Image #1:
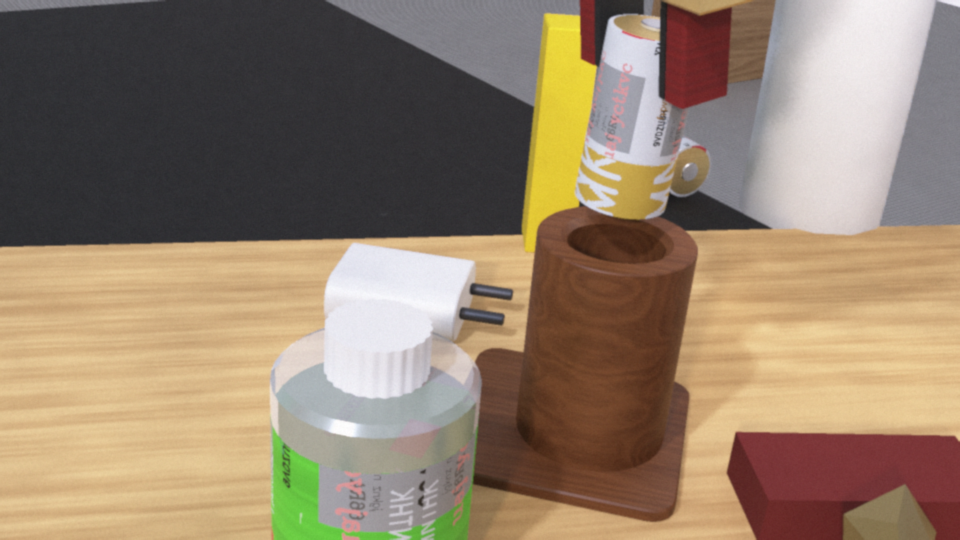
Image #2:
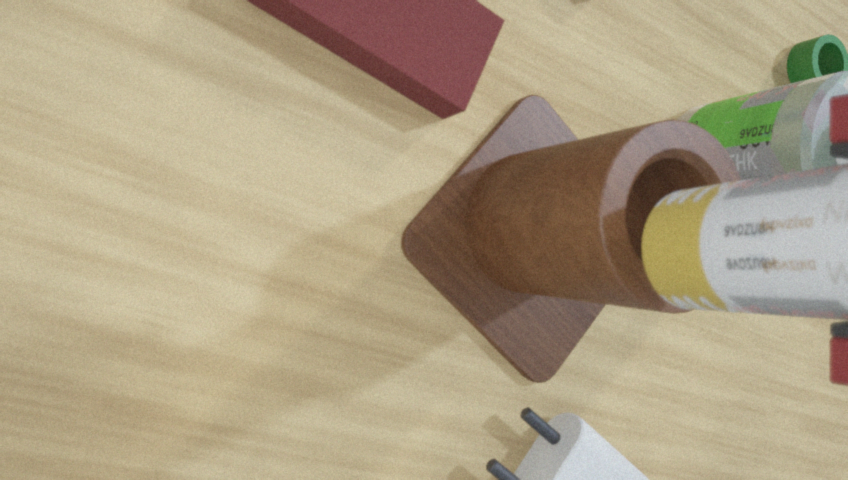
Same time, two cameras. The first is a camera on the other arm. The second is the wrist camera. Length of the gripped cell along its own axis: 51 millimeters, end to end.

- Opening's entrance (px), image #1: [617, 238]
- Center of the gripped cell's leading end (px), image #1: [619, 200]
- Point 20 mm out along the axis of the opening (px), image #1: [627, 171]
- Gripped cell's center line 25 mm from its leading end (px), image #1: [637, 117]
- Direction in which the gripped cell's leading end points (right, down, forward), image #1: [-0.14, 0.87, 0.47]
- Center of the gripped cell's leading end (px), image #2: [689, 249]
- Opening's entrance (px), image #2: [678, 216]
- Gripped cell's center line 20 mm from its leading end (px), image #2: [767, 245]
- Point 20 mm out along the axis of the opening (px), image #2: [754, 213]
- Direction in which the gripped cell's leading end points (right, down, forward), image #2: [-0.36, 0.05, 0.93]
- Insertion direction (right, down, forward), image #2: [-0.40, 0.00, 0.92]
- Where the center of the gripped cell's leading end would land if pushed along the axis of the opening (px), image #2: [662, 249]
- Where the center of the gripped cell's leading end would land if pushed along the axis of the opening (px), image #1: [615, 224]

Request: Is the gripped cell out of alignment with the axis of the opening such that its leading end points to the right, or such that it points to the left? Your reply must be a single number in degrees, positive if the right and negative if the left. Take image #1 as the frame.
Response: -4

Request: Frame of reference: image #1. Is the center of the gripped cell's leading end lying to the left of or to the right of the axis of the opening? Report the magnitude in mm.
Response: 1 mm left

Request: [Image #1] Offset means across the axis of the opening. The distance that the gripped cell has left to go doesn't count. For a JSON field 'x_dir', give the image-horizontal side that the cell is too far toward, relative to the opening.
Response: left

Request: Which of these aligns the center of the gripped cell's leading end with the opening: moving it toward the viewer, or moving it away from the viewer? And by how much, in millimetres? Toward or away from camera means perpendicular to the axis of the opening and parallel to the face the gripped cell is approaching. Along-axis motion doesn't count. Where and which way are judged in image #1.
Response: 9 mm toward

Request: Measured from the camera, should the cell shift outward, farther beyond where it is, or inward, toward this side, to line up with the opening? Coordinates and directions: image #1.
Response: Inward

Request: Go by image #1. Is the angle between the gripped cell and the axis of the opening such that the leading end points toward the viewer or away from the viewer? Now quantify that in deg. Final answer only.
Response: 1° away
